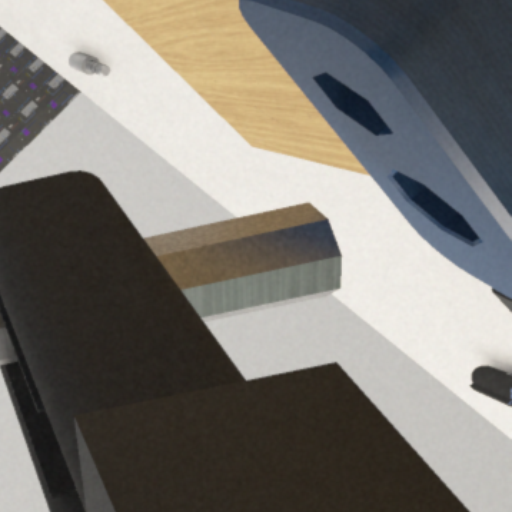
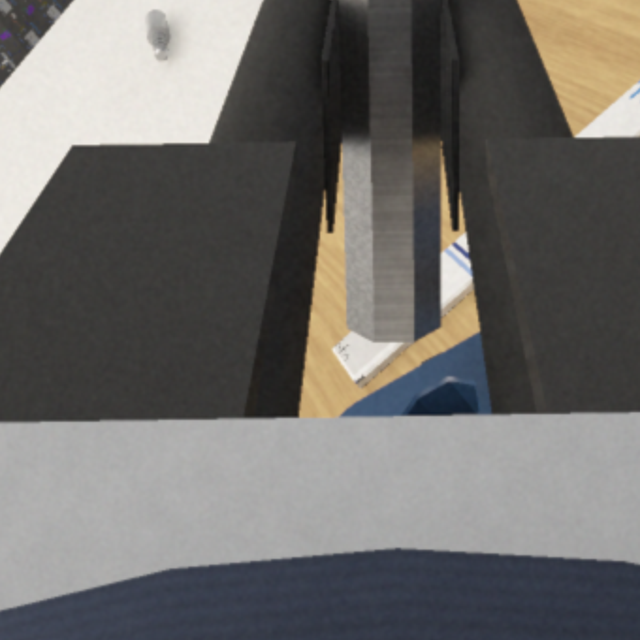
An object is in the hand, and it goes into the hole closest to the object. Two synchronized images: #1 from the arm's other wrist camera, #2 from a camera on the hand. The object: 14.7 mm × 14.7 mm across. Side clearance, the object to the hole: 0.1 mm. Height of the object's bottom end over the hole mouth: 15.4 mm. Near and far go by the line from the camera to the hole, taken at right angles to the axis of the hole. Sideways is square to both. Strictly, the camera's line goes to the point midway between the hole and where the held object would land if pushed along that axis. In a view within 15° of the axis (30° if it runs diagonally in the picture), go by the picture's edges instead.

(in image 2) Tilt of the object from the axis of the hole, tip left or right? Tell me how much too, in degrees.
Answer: Left, 33°
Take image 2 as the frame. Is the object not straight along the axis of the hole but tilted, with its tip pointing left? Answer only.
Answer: Yes
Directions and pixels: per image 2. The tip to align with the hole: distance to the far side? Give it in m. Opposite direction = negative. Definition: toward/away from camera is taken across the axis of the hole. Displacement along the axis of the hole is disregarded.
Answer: -0.0052
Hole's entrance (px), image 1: (432, 208)
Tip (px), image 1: (317, 249)
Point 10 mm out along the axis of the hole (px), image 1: (380, 253)
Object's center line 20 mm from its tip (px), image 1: (194, 275)
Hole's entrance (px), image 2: (435, 418)
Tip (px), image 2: (394, 318)
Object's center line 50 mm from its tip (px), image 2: (389, 12)
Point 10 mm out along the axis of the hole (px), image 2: (400, 376)
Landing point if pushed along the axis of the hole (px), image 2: (446, 382)
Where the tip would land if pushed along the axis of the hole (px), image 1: (394, 181)
